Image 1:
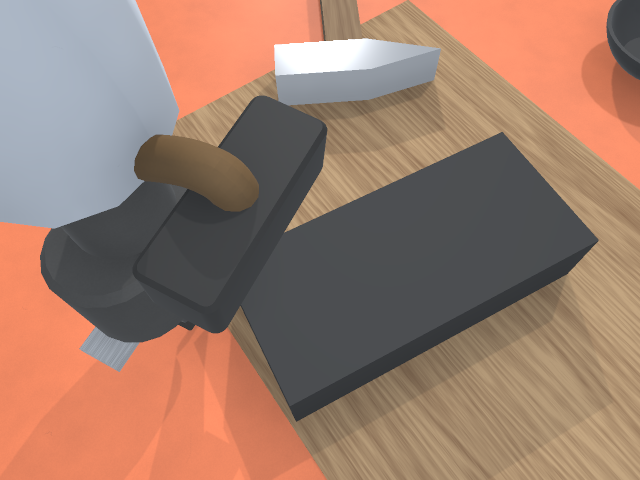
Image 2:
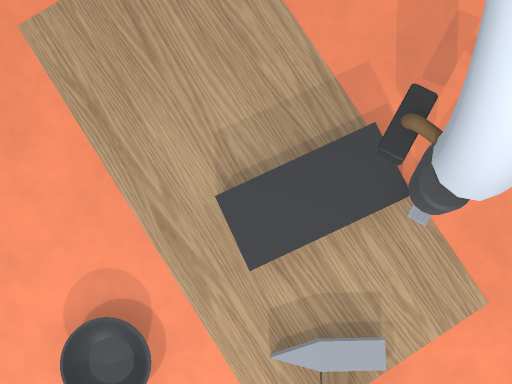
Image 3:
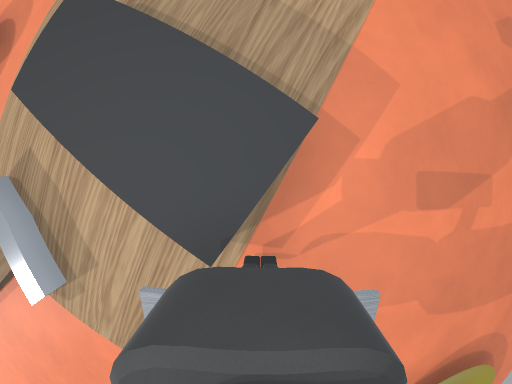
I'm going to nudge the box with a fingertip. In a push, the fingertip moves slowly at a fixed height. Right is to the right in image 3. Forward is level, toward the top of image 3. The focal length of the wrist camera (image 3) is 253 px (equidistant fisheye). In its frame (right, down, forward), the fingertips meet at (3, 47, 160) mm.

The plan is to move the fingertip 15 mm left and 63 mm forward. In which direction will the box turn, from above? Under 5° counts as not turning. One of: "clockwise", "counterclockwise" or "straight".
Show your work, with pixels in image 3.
The push goes from (260, 263) to (236, 166).
In image 3, it goes mostly up.
The center of mass is at (133, 98). Projected to the push's height, it's at (144, 103).
The push's line passes right of the center of mass.
Pushing up, right of the center of mass, turns it counterclockwise.
Answer: counterclockwise

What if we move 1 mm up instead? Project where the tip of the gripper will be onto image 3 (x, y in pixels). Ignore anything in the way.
(260, 263)
